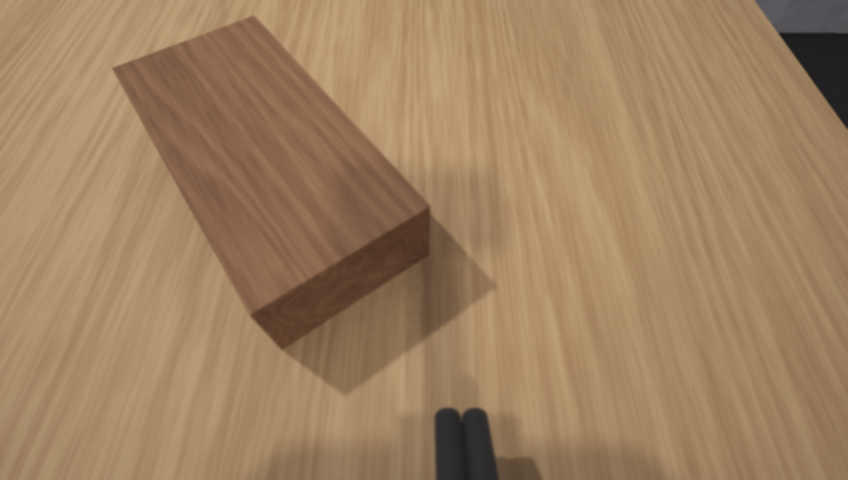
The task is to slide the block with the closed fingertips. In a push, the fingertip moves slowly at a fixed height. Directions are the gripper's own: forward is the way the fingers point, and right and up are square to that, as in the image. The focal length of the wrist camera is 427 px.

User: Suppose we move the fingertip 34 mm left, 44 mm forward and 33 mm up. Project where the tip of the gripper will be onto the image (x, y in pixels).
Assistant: (355, 247)

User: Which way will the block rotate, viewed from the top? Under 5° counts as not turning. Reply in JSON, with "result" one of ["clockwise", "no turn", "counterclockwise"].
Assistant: {"result": "no turn"}

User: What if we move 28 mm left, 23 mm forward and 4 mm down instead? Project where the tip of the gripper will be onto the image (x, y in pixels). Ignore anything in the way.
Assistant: (370, 373)

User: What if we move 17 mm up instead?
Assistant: (463, 369)

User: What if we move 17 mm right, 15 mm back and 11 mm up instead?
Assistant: (541, 432)
